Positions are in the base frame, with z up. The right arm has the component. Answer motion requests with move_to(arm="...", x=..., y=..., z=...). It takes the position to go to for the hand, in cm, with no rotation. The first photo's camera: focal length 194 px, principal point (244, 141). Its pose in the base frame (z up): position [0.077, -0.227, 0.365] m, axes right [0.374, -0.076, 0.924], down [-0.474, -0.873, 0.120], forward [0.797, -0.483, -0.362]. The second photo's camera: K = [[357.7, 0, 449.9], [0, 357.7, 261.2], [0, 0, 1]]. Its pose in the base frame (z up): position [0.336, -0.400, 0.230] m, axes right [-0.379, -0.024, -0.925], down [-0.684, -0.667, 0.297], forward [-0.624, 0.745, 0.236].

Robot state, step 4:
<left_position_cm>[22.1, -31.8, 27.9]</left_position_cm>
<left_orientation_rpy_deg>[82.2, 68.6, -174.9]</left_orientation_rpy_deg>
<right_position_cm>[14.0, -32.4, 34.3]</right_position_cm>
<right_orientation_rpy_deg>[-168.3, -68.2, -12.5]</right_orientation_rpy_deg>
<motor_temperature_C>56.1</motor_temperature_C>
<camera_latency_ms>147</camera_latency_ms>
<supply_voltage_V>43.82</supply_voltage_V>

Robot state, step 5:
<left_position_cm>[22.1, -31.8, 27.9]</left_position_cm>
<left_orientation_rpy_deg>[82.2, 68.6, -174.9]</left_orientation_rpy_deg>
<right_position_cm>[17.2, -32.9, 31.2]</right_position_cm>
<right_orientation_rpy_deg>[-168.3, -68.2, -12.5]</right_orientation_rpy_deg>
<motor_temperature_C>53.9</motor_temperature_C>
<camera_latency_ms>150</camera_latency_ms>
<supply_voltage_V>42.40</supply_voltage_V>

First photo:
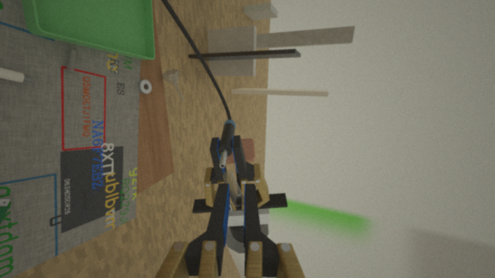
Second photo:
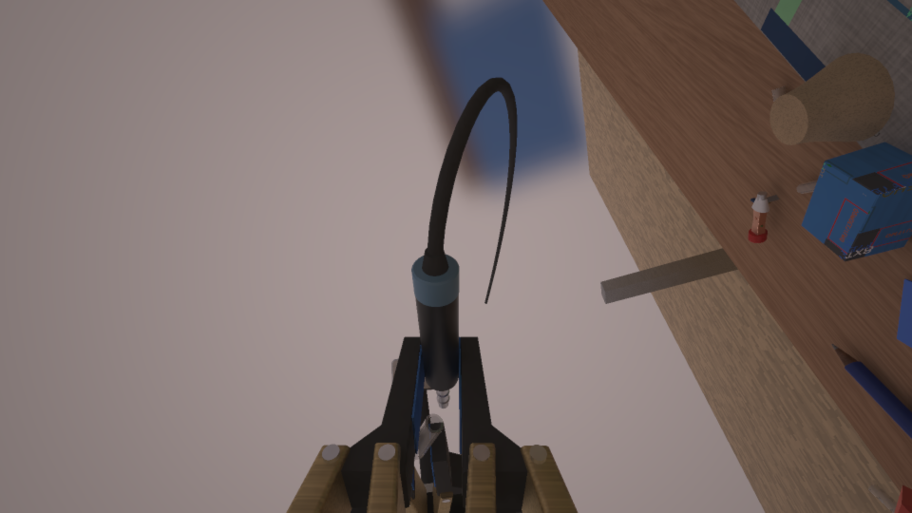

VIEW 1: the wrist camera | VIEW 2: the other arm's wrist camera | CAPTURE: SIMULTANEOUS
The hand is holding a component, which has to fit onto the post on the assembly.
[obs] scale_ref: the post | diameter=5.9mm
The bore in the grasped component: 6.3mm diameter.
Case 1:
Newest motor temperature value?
53.9 C
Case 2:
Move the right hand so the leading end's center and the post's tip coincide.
move_to(arm="right", x=17.3, y=-32.2, z=30.7)
